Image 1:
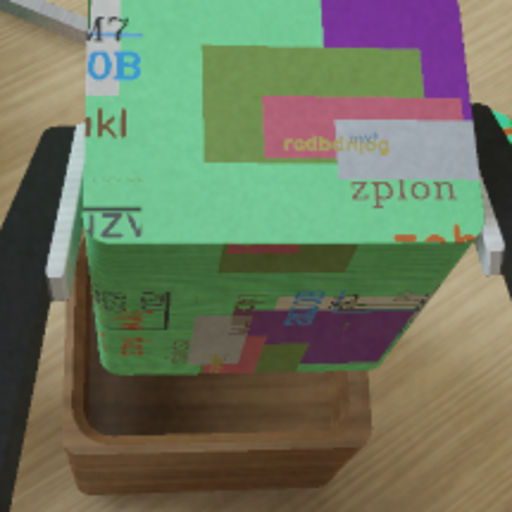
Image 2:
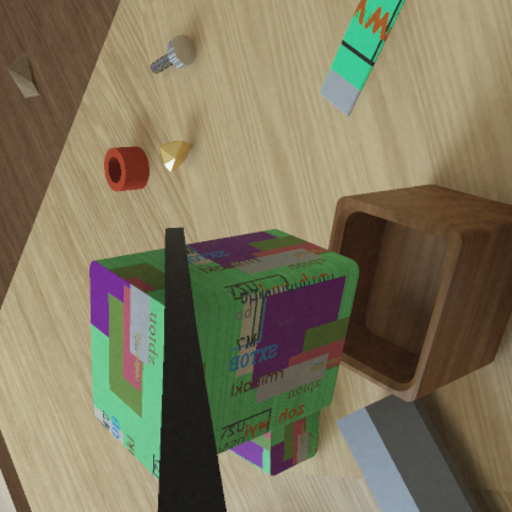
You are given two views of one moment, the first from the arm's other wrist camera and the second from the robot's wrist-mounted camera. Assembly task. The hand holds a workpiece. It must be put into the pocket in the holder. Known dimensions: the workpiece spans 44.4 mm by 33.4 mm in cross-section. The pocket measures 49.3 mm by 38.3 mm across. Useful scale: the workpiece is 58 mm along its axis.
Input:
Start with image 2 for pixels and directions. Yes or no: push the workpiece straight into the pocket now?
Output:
Yes. It's lined up and straight, so push it straight in.

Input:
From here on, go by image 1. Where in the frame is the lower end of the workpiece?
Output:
[242, 270]

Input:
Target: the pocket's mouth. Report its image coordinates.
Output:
[217, 329]

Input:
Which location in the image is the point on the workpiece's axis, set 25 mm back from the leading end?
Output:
[256, 212]

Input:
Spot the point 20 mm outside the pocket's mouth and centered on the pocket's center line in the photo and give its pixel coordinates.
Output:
[225, 296]

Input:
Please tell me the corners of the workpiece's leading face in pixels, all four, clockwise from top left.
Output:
[103, 173], [371, 174], [386, 370], [99, 375]

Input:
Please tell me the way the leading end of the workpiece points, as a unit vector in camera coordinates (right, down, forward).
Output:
[-0.13, 0.39, 0.91]

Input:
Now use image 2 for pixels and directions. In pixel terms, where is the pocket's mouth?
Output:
[375, 299]

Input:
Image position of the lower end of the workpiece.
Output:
[299, 318]

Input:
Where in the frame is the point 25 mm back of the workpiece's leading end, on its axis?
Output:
[233, 338]

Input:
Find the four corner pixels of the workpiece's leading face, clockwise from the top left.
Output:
[269, 226], [361, 263], [329, 410], [252, 360]

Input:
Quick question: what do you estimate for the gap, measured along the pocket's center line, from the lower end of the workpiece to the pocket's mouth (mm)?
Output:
35.9

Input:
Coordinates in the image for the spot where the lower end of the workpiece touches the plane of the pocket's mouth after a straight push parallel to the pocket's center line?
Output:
[378, 295]

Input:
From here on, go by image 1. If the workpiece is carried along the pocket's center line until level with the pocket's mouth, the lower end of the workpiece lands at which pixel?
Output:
[226, 331]
